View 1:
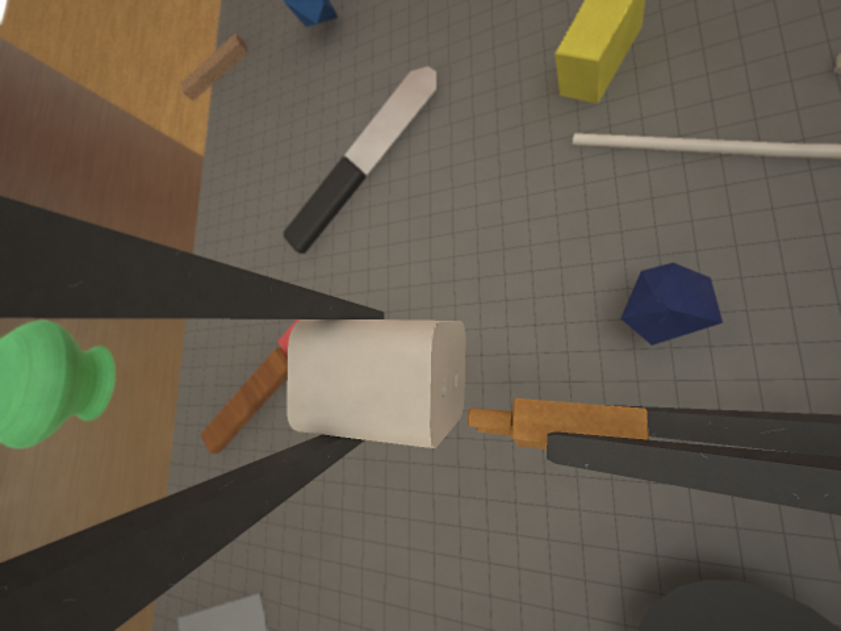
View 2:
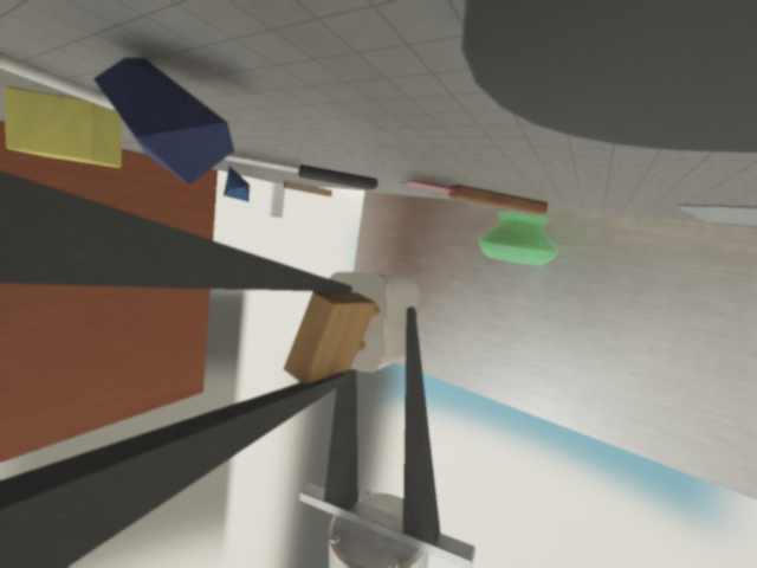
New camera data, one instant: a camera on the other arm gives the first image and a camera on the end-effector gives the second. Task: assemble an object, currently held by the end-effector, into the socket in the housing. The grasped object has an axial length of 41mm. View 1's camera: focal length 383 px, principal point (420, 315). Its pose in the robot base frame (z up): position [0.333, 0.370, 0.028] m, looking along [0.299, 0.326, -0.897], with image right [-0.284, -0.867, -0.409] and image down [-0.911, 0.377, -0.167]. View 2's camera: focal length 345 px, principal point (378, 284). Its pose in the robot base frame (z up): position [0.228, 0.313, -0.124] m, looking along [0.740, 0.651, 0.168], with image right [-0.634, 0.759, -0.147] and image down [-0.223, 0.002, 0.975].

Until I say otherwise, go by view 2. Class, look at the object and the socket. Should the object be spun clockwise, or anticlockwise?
anticlockwise
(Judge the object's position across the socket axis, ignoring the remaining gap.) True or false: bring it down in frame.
False
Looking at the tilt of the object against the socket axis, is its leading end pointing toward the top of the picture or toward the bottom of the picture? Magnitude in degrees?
0 deg
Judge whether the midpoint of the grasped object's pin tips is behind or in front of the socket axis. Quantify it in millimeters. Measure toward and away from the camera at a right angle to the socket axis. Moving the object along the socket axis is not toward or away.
9.2 mm in front
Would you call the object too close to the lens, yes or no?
Yes
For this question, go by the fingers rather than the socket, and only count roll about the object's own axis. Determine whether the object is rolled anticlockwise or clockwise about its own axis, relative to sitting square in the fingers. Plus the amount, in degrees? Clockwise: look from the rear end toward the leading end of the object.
21 deg clockwise
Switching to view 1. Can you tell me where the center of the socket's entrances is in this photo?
(450, 384)
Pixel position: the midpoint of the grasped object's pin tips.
(473, 420)
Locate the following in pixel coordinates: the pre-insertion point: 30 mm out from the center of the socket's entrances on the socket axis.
(559, 391)
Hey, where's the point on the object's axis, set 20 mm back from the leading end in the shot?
(547, 427)
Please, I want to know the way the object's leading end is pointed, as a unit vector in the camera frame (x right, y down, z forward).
[-0.95, -0.02, 0.30]
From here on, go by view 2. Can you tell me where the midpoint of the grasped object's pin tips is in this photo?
(368, 328)
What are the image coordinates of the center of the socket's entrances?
(357, 322)
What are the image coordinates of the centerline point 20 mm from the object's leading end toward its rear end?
(343, 332)
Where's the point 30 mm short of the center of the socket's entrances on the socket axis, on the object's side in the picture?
(317, 327)
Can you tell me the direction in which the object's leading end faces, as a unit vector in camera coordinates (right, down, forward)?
[0.44, 0.04, 0.90]
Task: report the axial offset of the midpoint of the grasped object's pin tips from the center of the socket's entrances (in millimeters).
7.1
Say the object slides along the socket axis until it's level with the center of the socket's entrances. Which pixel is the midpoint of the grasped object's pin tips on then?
(376, 326)
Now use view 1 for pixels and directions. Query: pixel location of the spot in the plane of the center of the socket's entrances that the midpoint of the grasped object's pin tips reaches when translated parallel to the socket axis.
(448, 418)
